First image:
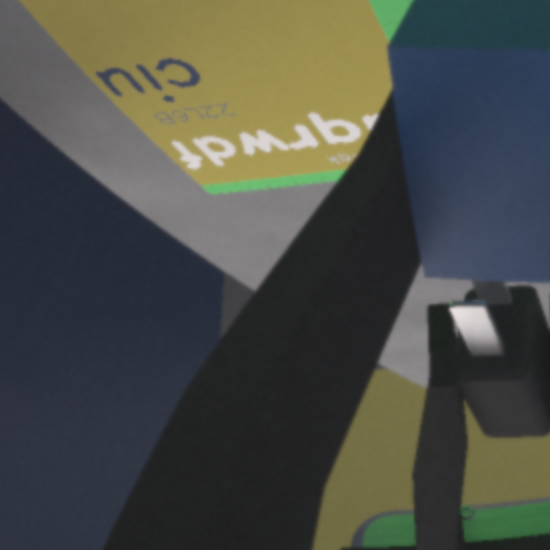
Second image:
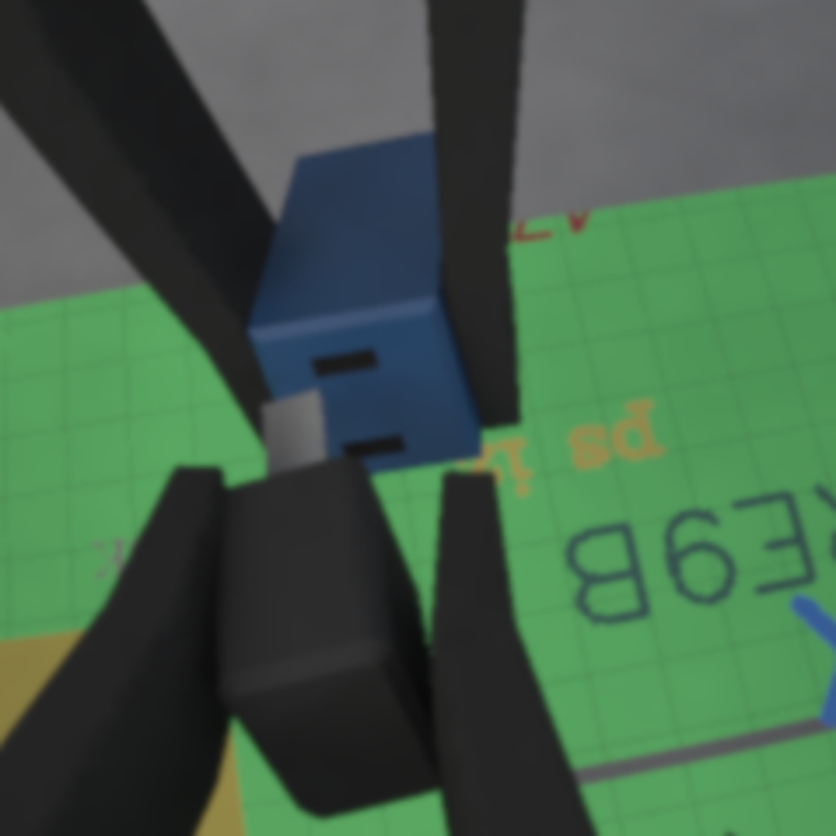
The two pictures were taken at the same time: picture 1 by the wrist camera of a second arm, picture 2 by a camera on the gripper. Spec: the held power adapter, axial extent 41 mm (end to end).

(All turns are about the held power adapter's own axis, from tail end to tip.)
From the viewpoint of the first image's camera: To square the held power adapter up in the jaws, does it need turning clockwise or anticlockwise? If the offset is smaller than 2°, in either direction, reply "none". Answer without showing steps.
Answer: anticlockwise
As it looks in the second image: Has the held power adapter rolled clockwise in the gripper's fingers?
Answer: no
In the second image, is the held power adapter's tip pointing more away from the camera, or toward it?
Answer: away
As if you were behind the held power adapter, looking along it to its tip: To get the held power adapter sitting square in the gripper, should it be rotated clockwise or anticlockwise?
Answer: clockwise
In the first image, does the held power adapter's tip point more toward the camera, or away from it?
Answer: toward
